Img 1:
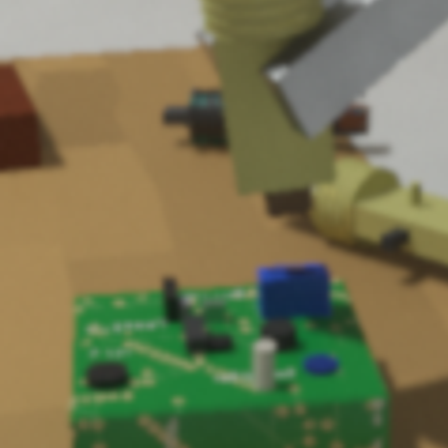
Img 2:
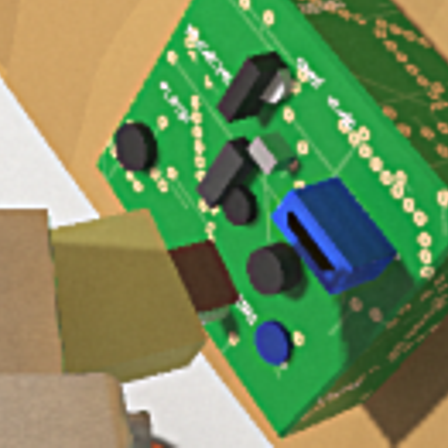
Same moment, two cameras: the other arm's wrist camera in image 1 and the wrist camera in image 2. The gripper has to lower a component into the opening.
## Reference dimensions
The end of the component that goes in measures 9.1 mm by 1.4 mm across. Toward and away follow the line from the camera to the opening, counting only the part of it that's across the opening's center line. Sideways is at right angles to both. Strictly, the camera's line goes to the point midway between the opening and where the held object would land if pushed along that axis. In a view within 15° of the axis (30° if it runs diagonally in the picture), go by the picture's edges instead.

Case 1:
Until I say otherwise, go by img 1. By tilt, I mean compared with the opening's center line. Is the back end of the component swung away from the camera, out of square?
No
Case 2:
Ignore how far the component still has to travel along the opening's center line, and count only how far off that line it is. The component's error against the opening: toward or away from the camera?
Toward
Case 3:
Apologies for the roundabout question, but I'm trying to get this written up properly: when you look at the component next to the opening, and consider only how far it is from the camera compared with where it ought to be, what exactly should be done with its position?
Move it farther from the camera
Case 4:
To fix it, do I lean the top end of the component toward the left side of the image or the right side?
Right side
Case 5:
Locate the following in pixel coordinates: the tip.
(291, 214)
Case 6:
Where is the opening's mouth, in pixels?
(293, 270)
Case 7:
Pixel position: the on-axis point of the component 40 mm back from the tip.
(264, 18)
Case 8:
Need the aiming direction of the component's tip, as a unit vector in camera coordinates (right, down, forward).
[0.12, 0.86, 0.50]
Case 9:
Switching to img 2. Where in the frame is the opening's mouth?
(308, 243)
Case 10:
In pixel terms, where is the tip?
(225, 272)
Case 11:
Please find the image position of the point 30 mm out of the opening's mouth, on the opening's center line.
(111, 304)
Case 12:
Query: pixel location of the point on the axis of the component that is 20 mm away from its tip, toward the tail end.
(68, 310)
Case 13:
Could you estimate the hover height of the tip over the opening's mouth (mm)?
12.1 mm
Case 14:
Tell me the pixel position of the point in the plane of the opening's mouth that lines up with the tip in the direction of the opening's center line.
(299, 248)
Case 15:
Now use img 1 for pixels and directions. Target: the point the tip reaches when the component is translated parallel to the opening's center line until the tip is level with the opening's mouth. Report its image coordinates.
(291, 274)
